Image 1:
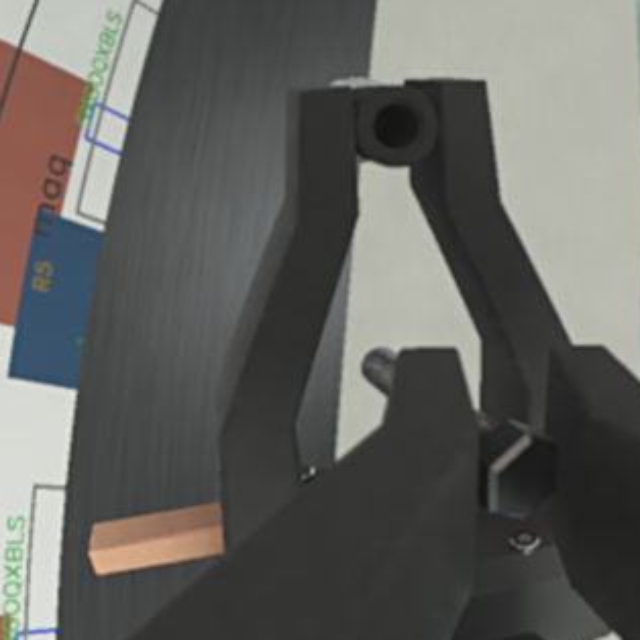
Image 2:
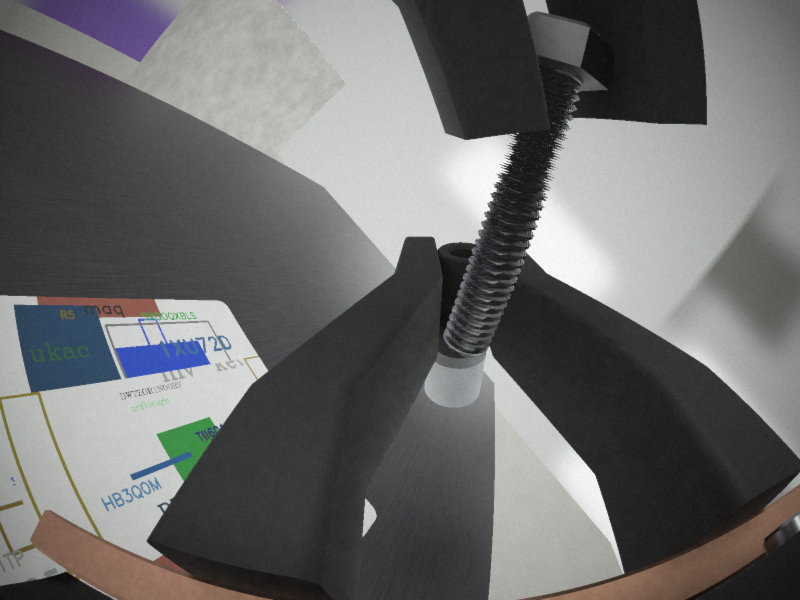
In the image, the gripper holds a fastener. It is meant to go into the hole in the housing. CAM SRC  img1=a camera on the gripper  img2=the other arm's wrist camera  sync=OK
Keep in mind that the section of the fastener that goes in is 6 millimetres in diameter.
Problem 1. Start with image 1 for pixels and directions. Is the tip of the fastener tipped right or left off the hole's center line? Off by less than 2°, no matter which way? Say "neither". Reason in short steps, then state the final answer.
Tip at (378, 364)
30 mm back along its center line: (492, 451)
If it were straight, that would be at (435, 462)
The difference has a component of 58.8 px right
At about 8.52 px/mm, that's 58.8 / 8.52 = 6.9 mm
Its back end leans asin(6.9 / 30) = 13° that way, so its tip points left
So: Left
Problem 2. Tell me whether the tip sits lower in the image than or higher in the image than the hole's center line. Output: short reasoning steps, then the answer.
Tip at (378, 364), hole at (397, 126)
Gap along the axis ≈ 0.8 mm
Pushed straight in, it lands at (376, 363)
Its miss has a component of 237.4 px down in the image
Scale that way ≈ 6.92 px/mm
Offset = 237.4 / 6.92 = 34.3 mm
So: Lower
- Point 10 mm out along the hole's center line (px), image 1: (417, 130)
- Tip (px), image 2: (464, 343)
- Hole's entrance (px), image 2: (464, 250)
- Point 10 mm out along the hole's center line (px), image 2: (467, 204)
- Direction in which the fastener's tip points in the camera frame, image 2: [-0.22, 0.85, 0.48]
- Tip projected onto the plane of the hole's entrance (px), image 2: (464, 348)
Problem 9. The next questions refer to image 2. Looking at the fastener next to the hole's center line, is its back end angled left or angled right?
Right
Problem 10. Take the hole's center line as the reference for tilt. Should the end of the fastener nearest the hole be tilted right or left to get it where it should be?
right
